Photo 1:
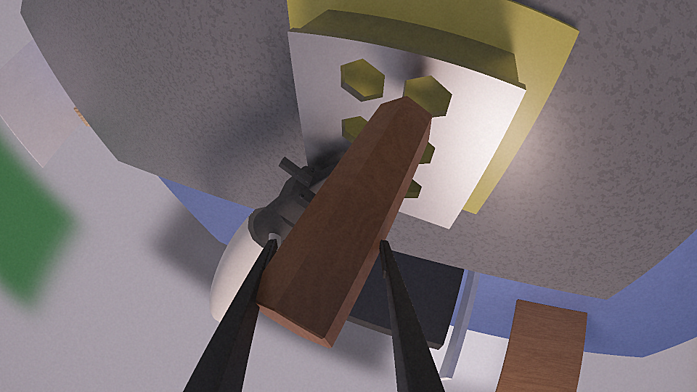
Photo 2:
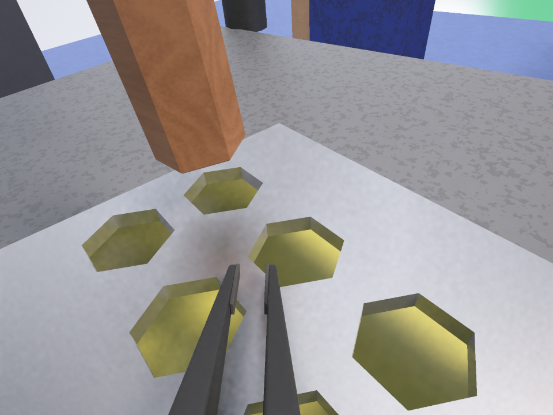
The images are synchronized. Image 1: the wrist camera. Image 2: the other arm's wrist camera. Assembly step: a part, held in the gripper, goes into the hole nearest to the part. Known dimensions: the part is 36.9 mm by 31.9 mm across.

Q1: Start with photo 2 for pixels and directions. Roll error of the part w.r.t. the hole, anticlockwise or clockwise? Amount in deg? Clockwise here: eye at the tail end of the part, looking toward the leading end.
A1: 6.7° anticlockwise
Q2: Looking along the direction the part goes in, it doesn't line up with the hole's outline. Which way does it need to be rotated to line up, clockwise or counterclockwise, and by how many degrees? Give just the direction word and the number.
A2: clockwise 6.7
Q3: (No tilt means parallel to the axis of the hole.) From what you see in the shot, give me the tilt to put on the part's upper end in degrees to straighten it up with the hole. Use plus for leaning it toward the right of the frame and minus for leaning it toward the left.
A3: 4.3°
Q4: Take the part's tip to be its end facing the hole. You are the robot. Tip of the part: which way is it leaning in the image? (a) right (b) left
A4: a
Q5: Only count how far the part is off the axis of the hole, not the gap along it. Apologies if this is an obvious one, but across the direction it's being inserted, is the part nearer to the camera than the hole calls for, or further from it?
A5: nearer
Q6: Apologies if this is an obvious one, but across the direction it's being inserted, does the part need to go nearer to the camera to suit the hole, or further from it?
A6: further
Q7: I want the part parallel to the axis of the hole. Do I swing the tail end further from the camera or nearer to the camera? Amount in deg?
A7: 2.6° nearer
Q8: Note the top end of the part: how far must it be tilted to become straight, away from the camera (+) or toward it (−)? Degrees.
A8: -2.6°
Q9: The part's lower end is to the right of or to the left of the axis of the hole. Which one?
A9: left
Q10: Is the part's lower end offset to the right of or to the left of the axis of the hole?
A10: left
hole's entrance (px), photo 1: [426, 98]
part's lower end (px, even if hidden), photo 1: [405, 121]
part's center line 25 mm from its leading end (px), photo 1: [392, 144]
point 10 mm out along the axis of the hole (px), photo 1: [423, 106]
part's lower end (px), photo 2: [201, 148]
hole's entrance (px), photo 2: [223, 188]
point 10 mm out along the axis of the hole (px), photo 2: [219, 171]
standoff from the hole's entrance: 26.0 mm
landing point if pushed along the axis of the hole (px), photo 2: [213, 198]
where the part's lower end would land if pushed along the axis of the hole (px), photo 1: [415, 98]
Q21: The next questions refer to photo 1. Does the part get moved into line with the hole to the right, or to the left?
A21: right
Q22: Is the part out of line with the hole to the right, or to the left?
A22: left
